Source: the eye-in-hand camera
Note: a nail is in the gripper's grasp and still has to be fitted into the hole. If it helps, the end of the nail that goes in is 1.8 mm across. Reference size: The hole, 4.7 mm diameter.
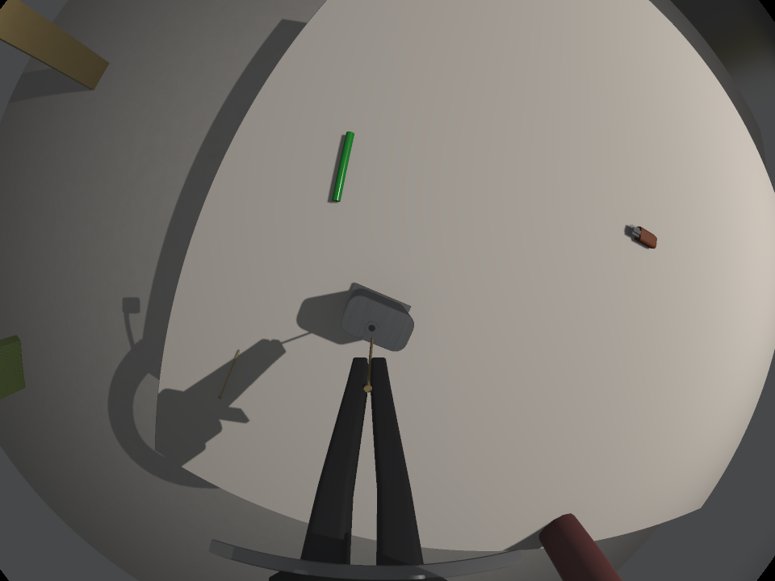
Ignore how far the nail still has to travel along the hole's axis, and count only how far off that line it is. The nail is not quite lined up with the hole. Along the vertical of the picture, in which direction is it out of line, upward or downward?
Downward
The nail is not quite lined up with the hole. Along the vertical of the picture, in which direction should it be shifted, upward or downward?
Upward
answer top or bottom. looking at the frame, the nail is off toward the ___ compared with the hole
bottom
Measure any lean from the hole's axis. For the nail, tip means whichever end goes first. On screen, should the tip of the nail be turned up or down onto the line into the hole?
down
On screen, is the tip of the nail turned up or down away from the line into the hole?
up
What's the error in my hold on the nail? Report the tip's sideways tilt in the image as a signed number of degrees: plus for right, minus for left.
3°
